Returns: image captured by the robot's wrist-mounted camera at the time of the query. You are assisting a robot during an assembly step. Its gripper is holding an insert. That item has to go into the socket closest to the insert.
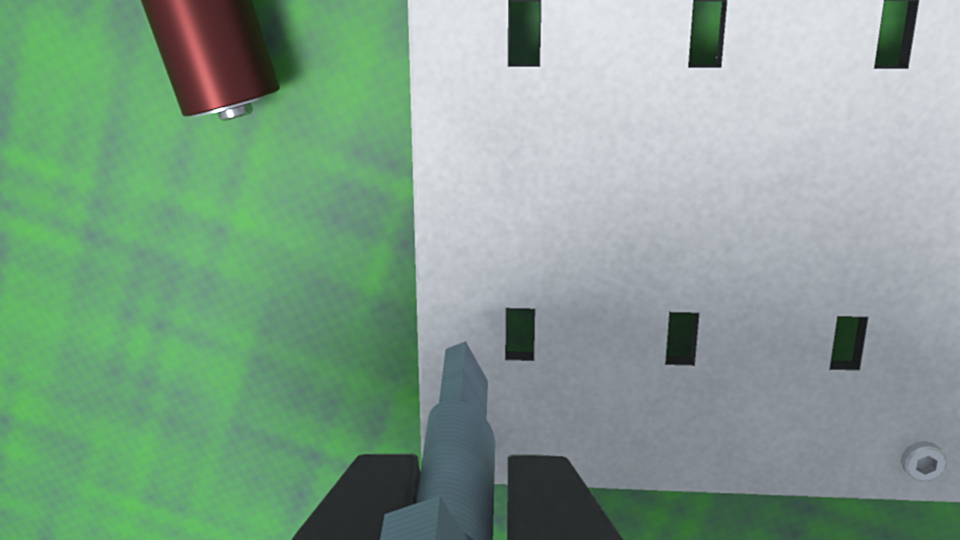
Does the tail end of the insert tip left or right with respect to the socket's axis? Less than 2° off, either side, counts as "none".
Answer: Right

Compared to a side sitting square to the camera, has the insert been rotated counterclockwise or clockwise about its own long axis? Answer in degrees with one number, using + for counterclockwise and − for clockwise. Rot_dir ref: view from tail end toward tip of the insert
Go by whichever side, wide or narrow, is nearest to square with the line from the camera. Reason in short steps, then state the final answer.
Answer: Across its tip, its midline runs from (457, 367) to (477, 360)
Square to the camera, that would run from (456, 362) to (478, 364)
So it's rolled about 29° counterclockwise
Answer: +29

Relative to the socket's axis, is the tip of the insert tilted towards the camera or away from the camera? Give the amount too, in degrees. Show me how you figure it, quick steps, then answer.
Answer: Tip at (467, 363)
20 mm back along its center line: (455, 510)
If it were straight, that would be at (443, 478)
The difference has a component of 32.0 px away from the camera
At about 11.19 px/mm, that's 32.0 / 11.19 = 2.9 mm
Its tail end leans asin(2.9 / 20) = 8° that way, so its tip points towards the camera
Answer: 8° towards

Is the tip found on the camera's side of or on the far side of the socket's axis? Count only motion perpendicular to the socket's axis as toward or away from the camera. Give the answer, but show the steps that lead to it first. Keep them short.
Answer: Tip at (467, 363), socket at (520, 334)
Gap along the axis ≈ 7.4 mm
Pushed straight in, it lands at (473, 333)
Its miss has a component of 5.4 px away from the camera
Scale that way ≈ 8.66 px/mm
Offset = 5.4 / 8.66 = 0.6 mm
Answer: Far side

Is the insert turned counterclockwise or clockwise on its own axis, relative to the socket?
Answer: Counterclockwise

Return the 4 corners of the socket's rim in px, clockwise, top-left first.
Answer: (506, 308), (534, 309), (533, 360), (506, 359)

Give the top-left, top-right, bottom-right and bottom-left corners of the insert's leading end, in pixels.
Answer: (445, 347), (465, 339), (488, 379), (468, 387)

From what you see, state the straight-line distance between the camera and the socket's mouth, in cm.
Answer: 8.9 cm

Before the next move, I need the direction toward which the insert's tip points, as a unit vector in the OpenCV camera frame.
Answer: [0.03, -0.47, 0.88]

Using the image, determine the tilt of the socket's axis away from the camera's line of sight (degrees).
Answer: 24
